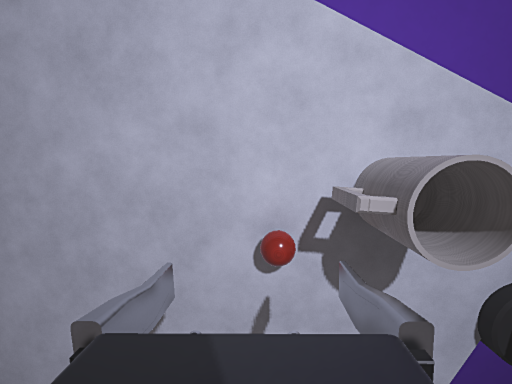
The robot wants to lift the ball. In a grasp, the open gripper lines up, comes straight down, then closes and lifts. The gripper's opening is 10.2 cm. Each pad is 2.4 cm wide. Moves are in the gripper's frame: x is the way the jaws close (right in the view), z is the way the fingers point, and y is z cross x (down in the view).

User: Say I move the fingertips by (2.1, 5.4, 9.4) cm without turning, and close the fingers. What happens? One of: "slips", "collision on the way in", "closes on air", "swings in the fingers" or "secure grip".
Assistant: closes on air

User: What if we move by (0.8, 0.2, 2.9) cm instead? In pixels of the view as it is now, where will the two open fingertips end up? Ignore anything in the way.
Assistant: (198, 264) and (337, 262)

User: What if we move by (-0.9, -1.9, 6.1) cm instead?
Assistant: (188, 225) and (306, 223)

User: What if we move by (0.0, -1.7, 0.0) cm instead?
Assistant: (171, 255) and (339, 253)

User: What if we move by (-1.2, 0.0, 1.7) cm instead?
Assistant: (165, 269) and (313, 268)

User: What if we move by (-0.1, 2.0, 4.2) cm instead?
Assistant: (194, 278) and (322, 277)

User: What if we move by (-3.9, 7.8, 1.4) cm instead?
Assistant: (136, 373) and (276, 374)
